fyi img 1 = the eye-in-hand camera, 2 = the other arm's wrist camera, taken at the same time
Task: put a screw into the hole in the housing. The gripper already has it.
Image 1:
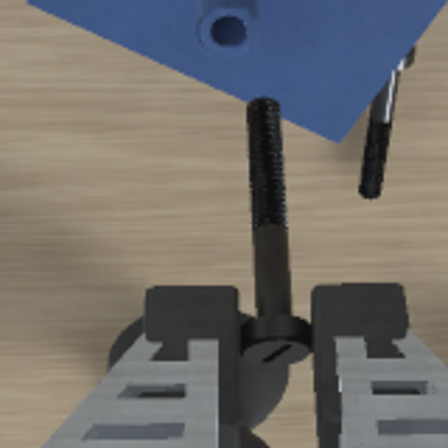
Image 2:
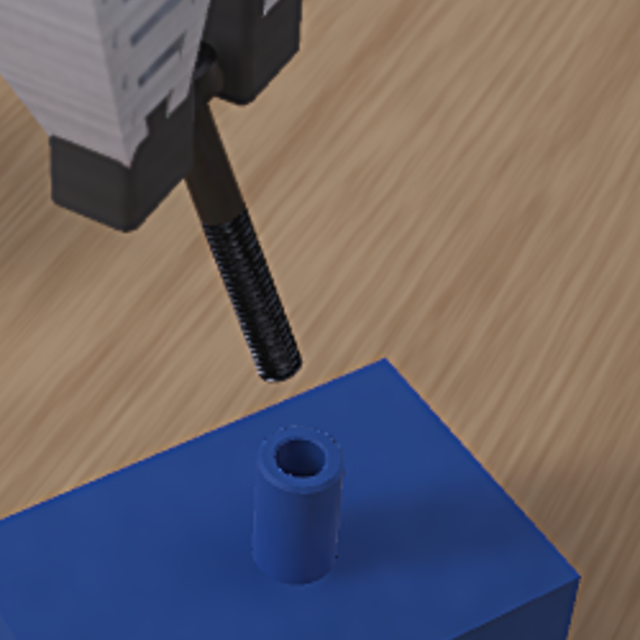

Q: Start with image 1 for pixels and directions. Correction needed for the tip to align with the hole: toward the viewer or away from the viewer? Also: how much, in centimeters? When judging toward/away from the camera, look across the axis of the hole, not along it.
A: Toward, 0.05 cm
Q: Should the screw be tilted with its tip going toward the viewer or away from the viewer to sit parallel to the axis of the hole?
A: Away
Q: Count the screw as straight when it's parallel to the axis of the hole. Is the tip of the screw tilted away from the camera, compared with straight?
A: No
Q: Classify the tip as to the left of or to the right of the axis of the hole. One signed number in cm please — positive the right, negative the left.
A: 0.41
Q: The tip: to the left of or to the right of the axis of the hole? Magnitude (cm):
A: Right, 0.41 cm
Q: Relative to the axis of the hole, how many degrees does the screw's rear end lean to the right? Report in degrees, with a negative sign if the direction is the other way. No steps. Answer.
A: 2
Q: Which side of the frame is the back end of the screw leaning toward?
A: Right
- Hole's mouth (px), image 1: [228, 32]
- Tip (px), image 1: [263, 105]
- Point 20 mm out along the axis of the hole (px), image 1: [227, 130]
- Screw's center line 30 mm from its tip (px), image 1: [276, 351]
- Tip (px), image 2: [280, 368]
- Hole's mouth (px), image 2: [301, 456]
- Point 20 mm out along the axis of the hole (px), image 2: [313, 295]
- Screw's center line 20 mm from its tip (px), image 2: [207, 172]
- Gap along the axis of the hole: 1.46 cm
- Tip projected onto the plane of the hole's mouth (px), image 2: [273, 484]
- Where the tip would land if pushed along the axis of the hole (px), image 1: [261, 36]
